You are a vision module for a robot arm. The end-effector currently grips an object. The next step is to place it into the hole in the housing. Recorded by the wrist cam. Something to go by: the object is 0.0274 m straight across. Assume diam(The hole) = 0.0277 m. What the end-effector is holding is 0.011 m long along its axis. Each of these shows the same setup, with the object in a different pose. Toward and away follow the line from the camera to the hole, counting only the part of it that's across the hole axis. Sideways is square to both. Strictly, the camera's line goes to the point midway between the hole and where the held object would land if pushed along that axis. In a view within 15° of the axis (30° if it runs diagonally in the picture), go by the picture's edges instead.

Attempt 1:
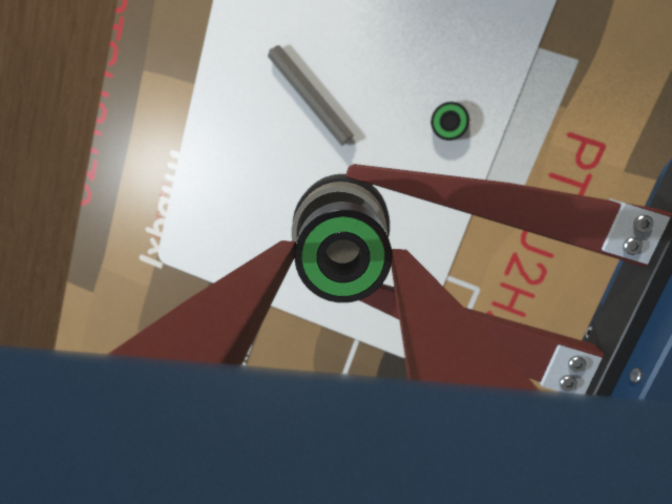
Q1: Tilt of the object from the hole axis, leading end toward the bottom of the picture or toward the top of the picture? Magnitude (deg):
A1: up, 1°
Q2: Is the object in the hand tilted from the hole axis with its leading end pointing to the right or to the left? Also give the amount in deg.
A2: left, 4°
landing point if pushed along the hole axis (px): [344, 237]
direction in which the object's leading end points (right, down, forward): [0.00, -0.28, 0.96]

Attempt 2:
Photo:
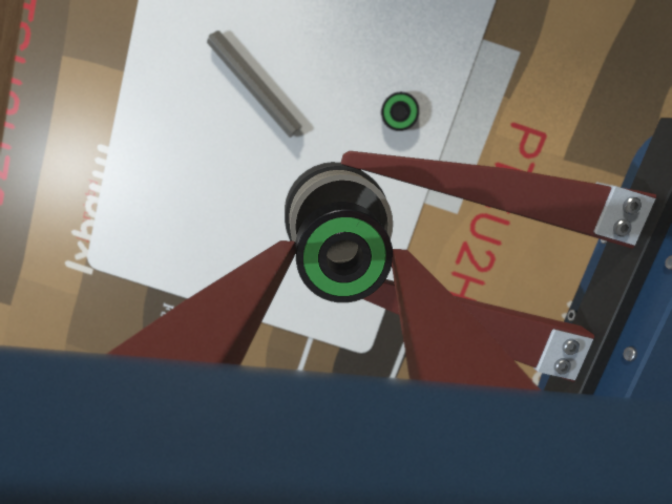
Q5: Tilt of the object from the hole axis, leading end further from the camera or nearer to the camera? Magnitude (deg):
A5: nearer, 1°
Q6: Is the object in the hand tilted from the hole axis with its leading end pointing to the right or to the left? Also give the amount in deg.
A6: right, 2°
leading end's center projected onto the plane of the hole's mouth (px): [340, 246]
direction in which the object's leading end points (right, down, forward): [-0.09, -0.29, 0.95]

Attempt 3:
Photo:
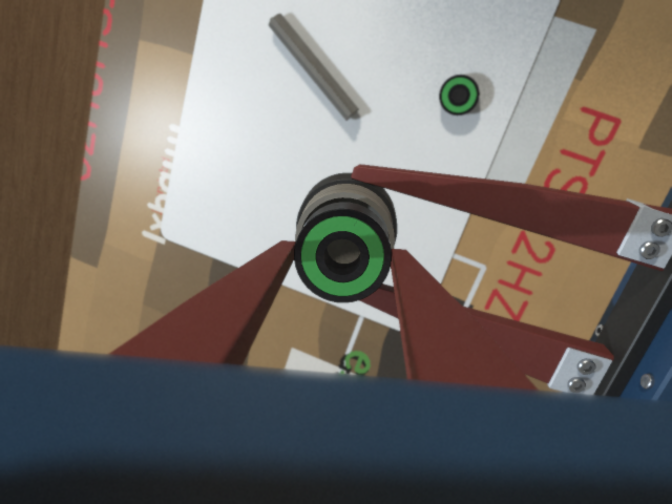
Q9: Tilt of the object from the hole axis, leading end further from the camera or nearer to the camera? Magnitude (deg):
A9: further, 5°
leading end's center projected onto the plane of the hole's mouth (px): [345, 241]
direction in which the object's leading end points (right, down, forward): [0.06, -0.26, 0.97]

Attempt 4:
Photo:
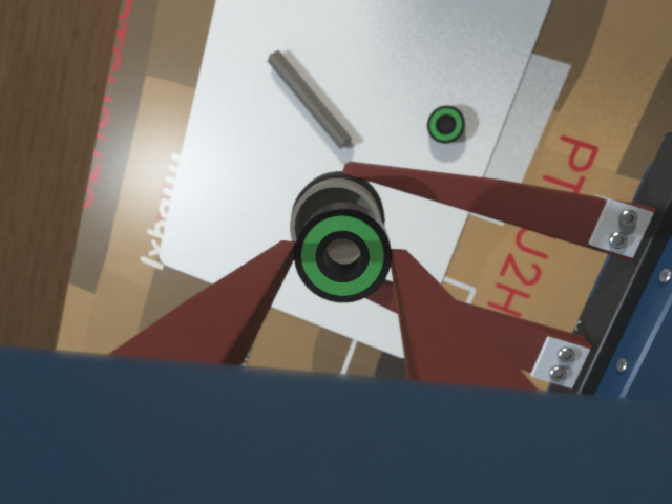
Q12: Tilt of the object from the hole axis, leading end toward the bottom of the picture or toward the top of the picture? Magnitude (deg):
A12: 0°
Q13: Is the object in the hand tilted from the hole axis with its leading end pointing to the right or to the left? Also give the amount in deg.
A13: 0°
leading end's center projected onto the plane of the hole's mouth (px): [346, 234]
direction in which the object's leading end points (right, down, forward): [0.06, -0.24, 0.97]

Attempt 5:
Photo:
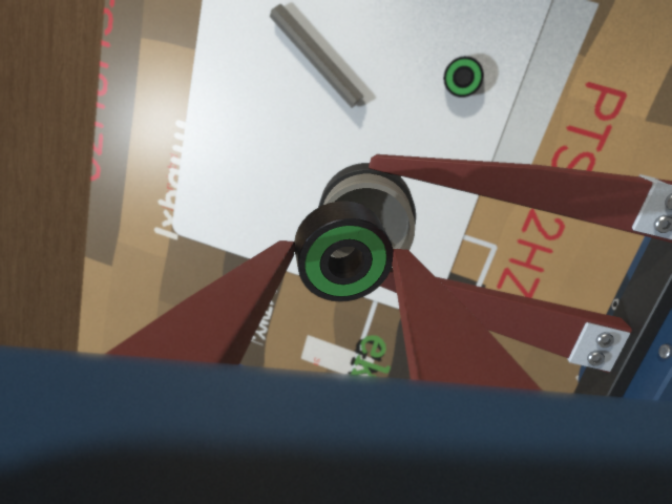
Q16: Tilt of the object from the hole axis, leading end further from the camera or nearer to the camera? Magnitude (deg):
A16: nearer, 9°
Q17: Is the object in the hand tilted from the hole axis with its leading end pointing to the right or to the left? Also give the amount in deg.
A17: left, 13°
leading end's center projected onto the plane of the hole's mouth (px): [341, 230]
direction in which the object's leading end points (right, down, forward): [-0.16, -0.50, 0.85]

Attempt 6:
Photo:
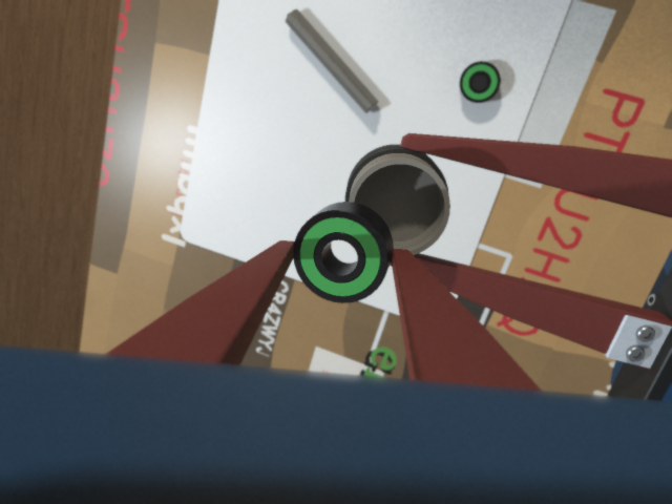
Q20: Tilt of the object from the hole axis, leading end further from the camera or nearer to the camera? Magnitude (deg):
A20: further, 2°
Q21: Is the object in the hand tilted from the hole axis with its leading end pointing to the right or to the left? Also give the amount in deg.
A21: right, 10°
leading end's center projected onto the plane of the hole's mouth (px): [348, 239]
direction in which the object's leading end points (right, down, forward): [0.23, -0.29, 0.93]

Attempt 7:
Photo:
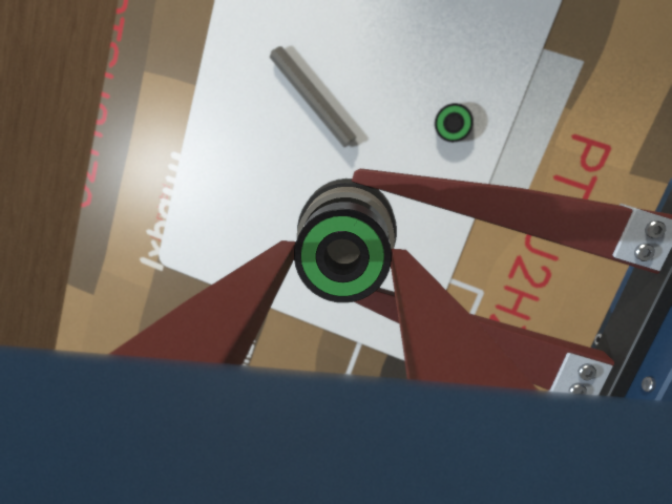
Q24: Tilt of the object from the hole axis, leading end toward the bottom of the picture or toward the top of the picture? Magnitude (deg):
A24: 0°
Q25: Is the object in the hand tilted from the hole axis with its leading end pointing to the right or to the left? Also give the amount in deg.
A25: 0°
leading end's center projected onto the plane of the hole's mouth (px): [345, 240]
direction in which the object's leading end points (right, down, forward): [0.06, -0.26, 0.97]

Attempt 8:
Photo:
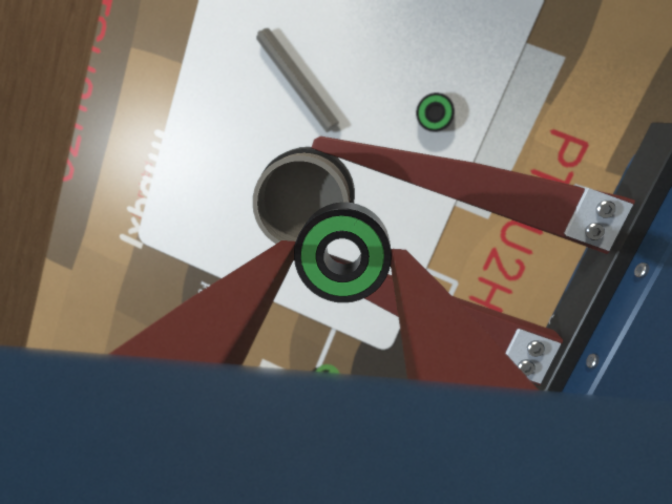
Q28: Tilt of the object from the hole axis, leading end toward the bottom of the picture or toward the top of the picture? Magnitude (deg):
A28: 0°
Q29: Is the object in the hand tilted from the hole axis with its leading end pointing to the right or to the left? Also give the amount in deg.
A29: right, 1°
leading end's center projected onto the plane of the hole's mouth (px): [346, 238]
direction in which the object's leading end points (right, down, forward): [0.07, -0.25, 0.97]
